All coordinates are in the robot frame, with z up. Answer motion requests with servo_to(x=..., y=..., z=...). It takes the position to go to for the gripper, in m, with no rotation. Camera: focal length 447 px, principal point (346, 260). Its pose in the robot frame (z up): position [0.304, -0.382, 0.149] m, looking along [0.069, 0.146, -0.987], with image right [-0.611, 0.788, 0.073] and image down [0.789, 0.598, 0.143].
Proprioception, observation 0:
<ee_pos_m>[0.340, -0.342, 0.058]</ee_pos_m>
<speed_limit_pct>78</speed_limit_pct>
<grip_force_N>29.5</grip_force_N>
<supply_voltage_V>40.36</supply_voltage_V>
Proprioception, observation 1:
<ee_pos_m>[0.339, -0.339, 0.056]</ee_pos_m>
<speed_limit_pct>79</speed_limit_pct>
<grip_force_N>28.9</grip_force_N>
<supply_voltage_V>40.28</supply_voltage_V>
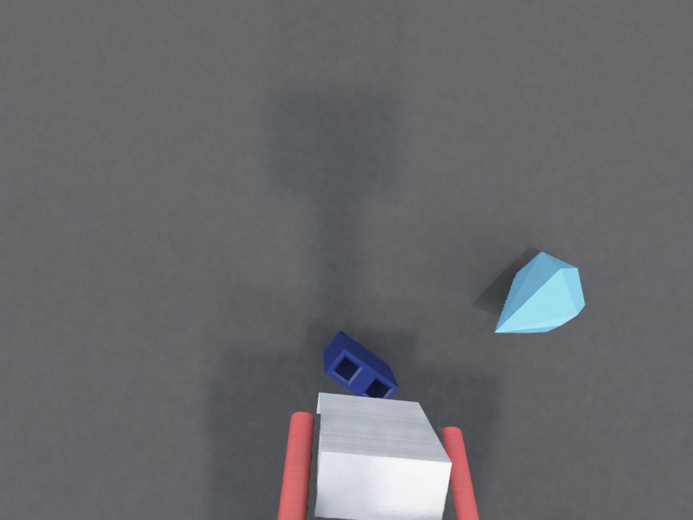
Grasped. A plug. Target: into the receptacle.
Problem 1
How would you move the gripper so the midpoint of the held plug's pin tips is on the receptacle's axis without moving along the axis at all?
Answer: servo_to(x=0.338, y=-0.337, z=0.056)
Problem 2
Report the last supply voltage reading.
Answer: 40.28 V
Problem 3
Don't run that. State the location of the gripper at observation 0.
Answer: [0.340, -0.342, 0.058]
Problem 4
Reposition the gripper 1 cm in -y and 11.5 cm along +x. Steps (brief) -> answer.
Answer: Now at [0.339, -0.339, 0.056]
Move by [0.115, -0.010, 0.000]
x: 0.339 + 0.115 = 0.454
y: -0.339 - 0.010 = -0.349
z: 0.056 + 0.000 = 0.056
Answer: servo_to(x=0.454, y=-0.349, z=0.056)
